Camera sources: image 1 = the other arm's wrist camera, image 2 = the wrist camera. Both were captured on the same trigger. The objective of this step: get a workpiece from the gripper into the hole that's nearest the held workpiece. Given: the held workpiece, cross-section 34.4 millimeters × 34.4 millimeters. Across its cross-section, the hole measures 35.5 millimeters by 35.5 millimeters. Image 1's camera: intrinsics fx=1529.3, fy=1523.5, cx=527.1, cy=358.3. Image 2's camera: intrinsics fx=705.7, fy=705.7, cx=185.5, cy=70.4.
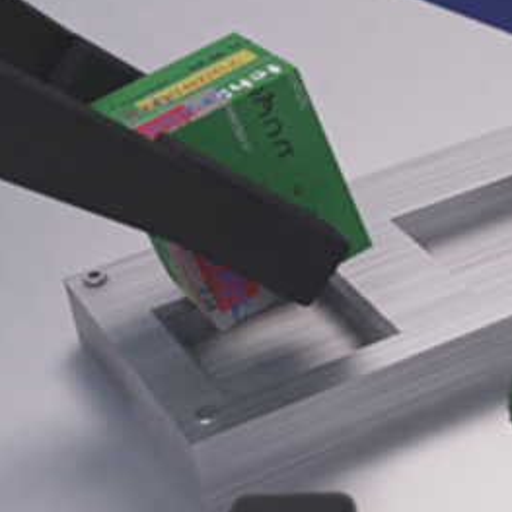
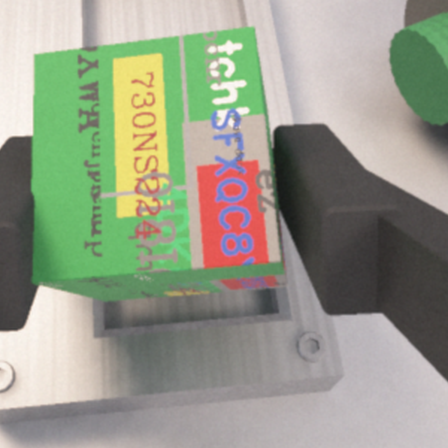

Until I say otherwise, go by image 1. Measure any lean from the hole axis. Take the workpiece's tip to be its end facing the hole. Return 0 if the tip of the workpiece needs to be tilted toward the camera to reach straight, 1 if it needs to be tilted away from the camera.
1

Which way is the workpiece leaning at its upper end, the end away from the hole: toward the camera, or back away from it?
Back away from it

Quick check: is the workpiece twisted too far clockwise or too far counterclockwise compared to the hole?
clockwise

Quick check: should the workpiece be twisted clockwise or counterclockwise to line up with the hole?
counterclockwise

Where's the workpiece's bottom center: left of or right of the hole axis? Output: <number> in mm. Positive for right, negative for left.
+1

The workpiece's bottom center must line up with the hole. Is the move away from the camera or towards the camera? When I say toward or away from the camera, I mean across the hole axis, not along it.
Away

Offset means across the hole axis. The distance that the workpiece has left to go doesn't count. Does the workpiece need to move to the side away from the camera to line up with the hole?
Yes

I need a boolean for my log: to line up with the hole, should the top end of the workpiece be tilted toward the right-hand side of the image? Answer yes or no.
yes

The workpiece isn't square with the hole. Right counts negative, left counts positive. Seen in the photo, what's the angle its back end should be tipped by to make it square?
-14°

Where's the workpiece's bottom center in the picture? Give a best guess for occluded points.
[267, 261]

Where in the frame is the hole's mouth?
[273, 320]

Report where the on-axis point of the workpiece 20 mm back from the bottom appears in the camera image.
[228, 177]

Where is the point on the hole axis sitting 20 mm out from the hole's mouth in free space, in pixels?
[260, 240]

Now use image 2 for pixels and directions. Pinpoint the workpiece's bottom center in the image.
[189, 202]

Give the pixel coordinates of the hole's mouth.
[184, 233]

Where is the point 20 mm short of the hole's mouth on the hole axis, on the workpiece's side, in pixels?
[184, 195]

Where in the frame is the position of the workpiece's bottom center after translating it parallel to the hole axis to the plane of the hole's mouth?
[188, 231]

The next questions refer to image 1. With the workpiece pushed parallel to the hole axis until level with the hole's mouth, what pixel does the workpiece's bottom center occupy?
[277, 322]
